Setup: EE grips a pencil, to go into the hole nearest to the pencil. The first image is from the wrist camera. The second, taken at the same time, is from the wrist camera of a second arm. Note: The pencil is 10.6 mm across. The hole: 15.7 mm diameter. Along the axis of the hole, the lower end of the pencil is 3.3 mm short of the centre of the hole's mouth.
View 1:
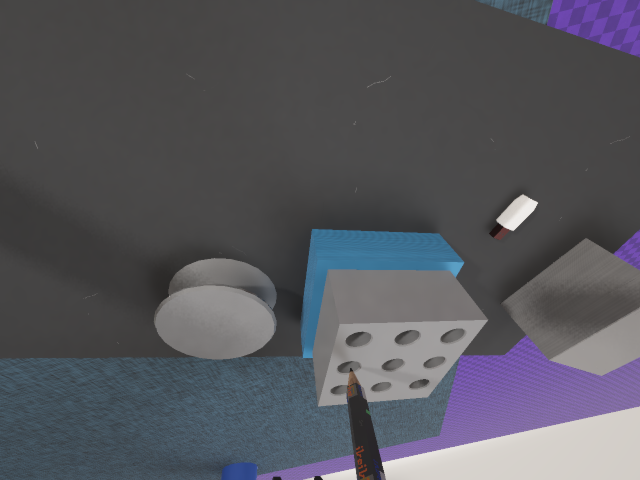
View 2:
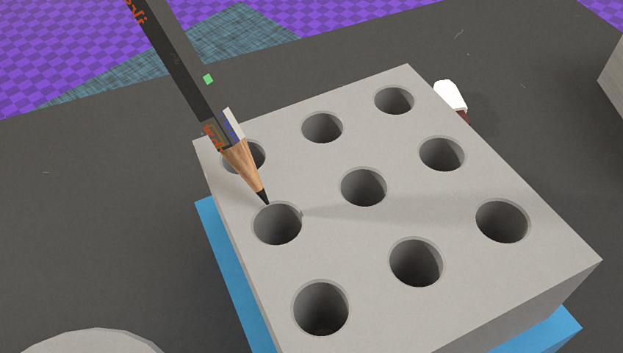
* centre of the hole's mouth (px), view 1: (348, 368)
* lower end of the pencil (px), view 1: (350, 368)
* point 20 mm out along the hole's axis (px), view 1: (356, 400)
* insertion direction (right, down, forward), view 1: [-0.12, -0.58, 0.80]
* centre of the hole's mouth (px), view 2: (277, 222)
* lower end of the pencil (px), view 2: (268, 204)
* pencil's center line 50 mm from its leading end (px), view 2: (182, 61)
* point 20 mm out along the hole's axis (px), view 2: (269, 184)
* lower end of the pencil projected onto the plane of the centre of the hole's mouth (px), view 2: (269, 209)
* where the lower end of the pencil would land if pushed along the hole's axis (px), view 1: (349, 363)

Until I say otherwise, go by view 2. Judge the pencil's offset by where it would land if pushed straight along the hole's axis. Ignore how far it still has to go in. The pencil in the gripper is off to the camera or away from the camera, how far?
Away from the camera, 5.4 mm.

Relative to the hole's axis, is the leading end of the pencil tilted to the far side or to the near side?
near side

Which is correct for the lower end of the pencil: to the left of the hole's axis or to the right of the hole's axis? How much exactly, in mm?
left, 1.8 mm

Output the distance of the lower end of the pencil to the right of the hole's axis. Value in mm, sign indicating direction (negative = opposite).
-1.8

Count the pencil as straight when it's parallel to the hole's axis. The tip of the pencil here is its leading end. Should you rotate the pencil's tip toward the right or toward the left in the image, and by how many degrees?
Toward the left, 18°

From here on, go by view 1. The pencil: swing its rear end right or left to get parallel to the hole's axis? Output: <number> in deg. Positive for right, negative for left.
+1

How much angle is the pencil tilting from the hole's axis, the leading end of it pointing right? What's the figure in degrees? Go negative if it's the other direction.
+1

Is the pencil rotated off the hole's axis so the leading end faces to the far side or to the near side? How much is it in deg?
far side, 34°
